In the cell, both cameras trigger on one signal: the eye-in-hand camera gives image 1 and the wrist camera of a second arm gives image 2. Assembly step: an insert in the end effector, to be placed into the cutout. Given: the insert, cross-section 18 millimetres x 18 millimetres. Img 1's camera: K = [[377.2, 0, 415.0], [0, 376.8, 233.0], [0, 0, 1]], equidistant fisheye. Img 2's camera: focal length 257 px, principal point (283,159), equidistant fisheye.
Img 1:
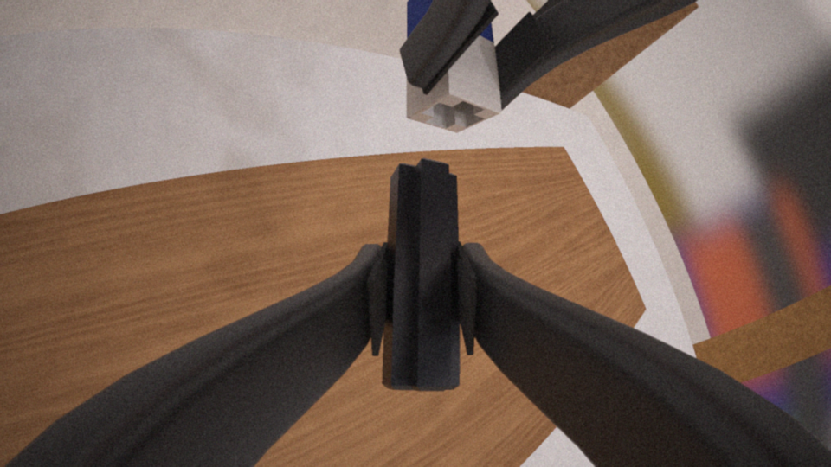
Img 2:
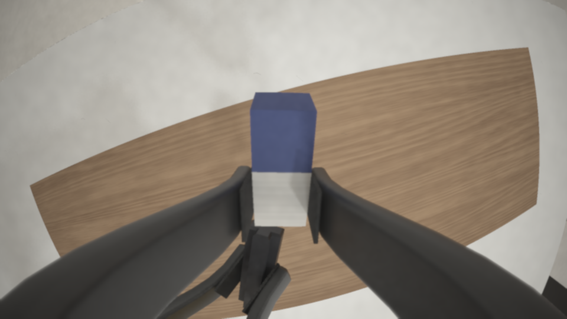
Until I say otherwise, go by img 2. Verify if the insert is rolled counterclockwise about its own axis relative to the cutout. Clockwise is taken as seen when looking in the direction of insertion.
yes

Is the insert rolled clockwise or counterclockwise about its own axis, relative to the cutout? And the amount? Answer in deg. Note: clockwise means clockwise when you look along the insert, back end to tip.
counterclockwise, 15°

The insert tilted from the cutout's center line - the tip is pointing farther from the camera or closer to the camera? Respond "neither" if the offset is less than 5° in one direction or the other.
farther

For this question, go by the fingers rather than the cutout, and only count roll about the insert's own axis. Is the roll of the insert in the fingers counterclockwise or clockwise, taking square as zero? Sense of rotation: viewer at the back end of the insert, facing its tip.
clockwise

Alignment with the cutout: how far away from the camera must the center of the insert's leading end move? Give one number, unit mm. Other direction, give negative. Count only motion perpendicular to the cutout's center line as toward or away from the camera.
-7.3

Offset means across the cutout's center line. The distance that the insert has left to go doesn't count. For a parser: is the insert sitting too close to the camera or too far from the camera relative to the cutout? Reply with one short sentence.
It is too far from the camera.
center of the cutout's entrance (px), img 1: (453,115)
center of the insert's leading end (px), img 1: (423,172)
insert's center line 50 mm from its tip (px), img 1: (421,344)
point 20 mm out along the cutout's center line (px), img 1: (456,177)
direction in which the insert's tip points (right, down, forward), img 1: [0.02, -0.94, 0.35]
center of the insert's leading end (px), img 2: (266,226)
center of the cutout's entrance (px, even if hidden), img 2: (280,210)
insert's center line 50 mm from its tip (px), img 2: (255,289)
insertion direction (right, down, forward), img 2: [0.03, -0.86, -0.50]
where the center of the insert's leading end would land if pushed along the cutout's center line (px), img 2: (266,199)
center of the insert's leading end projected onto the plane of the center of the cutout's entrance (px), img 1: (423,118)

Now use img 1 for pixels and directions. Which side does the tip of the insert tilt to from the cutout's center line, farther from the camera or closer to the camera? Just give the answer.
farther
